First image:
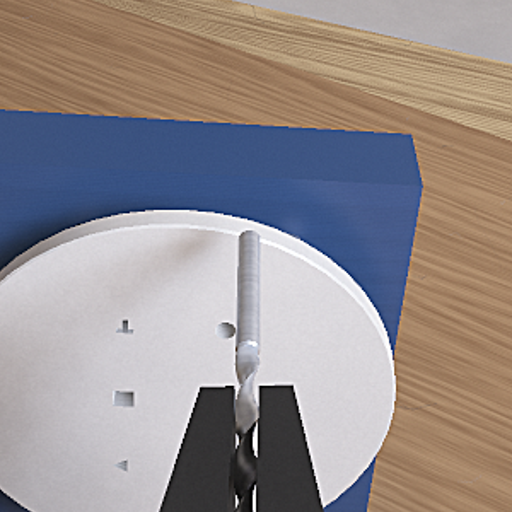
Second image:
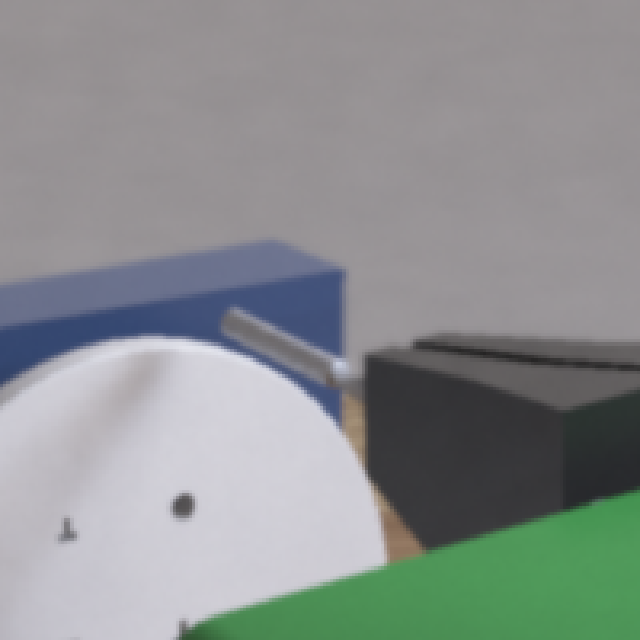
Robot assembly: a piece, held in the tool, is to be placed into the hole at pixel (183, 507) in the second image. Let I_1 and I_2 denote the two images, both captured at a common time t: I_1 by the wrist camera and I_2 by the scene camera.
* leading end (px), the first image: (249, 237)
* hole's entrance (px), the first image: (225, 330)
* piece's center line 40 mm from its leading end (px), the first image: (246, 447)
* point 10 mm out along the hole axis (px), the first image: (223, 373)
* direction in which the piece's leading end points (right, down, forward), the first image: [-0.07, -0.49, 0.87]
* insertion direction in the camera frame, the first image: [-0.06, -0.45, 0.89]
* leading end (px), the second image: (230, 321)
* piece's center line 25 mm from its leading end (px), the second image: (343, 378)
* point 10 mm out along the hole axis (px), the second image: (225, 528)
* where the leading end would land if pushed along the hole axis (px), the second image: (201, 308)
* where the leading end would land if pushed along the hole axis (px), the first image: (250, 210)
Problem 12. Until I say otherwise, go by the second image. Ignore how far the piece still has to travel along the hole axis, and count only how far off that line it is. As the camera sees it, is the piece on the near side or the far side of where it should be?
the near side
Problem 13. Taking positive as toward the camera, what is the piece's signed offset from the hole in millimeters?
+11.1 mm
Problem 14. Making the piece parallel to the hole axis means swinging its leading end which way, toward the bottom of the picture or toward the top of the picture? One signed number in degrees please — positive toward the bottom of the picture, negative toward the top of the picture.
1
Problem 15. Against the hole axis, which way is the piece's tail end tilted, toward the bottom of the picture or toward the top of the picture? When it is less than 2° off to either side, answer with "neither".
neither
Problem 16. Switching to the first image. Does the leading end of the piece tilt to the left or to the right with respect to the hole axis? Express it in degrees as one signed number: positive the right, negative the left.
-1
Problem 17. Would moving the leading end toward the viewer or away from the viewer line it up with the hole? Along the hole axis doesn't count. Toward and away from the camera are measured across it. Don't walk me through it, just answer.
away
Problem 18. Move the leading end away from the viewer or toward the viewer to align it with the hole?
away
